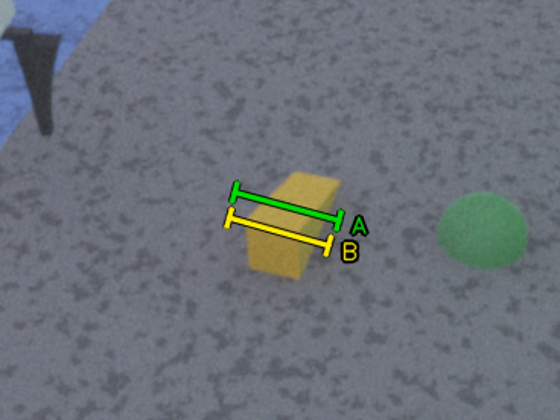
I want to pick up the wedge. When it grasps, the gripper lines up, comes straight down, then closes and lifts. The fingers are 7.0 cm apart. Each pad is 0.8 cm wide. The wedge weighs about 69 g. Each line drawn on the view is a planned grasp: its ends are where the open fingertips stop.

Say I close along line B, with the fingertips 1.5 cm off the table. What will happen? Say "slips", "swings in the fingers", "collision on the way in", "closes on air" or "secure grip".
secure grip
